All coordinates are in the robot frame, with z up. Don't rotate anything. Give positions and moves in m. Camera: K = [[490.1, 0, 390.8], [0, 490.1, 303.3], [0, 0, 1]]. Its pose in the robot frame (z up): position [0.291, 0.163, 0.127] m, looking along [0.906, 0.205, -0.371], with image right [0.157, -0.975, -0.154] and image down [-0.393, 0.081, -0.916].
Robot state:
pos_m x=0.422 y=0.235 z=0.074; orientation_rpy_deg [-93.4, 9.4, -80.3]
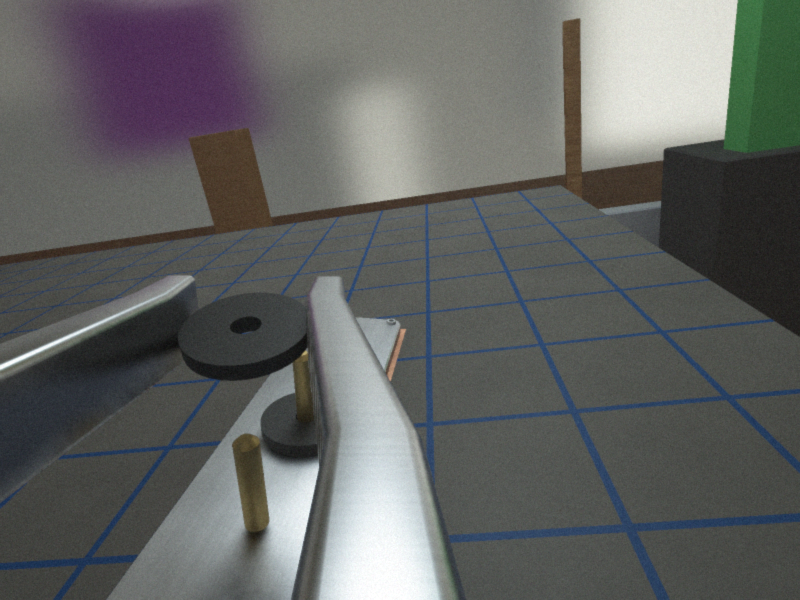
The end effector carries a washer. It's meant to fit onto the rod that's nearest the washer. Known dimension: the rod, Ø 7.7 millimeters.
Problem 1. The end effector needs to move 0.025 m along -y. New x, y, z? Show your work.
Now at x=0.422 y=0.235 z=0.074
Move by x=0.000 y=-0.025 z=0.000
x: 0.422 + 0.000 = 0.422
y: 0.235 - 0.025 = 0.210
z: 0.074 + 0.000 = 0.074
Answer: x=0.422 y=0.210 z=0.074
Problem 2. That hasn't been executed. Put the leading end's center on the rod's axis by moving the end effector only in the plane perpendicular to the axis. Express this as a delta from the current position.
x=-0.013 y=-0.002 z=0.000
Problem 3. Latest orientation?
[-93.4, 9.4, -80.3]
